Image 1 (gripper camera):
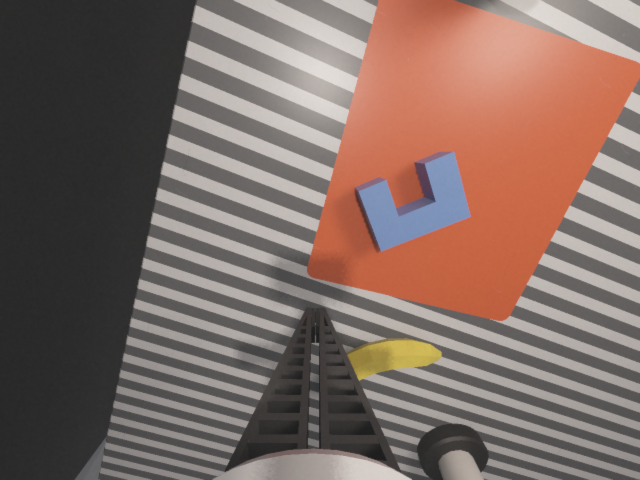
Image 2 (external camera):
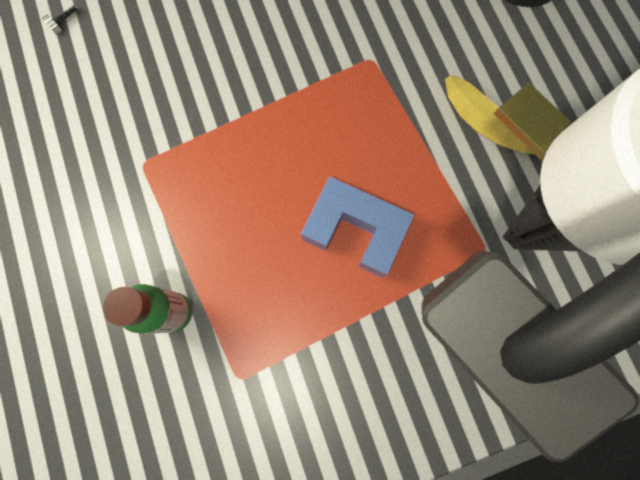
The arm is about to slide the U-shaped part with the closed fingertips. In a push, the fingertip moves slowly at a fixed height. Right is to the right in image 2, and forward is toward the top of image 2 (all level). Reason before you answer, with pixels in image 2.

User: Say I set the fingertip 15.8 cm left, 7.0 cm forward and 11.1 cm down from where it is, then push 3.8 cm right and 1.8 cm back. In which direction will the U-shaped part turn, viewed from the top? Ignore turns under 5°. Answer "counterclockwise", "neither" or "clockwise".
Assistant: Center of mass: [358, 224]
Path: [292, 191] to [331, 209]
The line of the push goes through the center of mass.
That leaves almost no lever to turn it.
Answer: neither
